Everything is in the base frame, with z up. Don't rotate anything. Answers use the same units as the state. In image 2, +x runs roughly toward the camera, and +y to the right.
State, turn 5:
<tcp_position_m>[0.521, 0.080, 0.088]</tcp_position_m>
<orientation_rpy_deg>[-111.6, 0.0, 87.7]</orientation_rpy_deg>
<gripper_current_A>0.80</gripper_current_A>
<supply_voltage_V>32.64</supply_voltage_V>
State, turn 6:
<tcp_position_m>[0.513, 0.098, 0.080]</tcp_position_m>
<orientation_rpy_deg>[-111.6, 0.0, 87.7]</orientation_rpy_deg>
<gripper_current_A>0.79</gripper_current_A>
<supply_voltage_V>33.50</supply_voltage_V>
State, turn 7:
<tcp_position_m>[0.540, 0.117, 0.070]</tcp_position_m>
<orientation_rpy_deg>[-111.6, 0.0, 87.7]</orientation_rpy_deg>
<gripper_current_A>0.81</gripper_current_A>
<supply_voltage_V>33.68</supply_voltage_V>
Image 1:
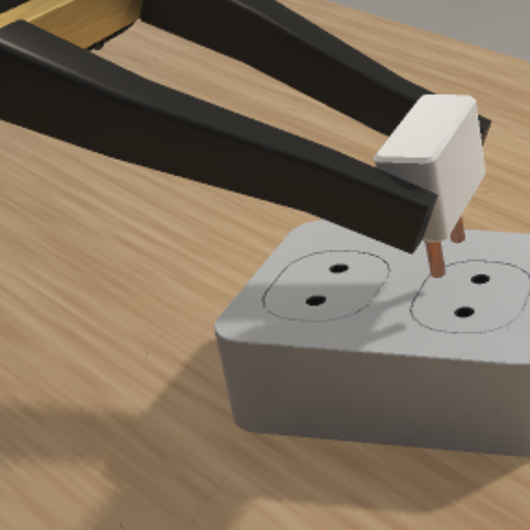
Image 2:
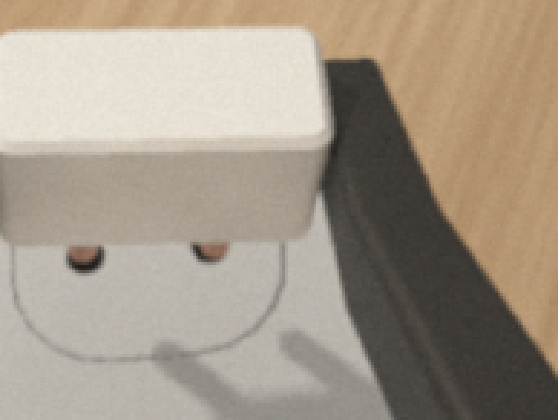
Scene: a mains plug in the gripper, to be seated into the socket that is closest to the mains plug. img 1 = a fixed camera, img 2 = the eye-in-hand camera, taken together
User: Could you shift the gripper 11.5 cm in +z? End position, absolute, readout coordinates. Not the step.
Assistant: [0.540, 0.117, 0.185]
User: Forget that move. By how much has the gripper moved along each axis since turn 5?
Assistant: [0.019, 0.037, -0.018]
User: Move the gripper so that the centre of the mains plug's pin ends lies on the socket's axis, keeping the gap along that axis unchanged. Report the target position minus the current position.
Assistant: [-0.006, 0.000, 0.000]
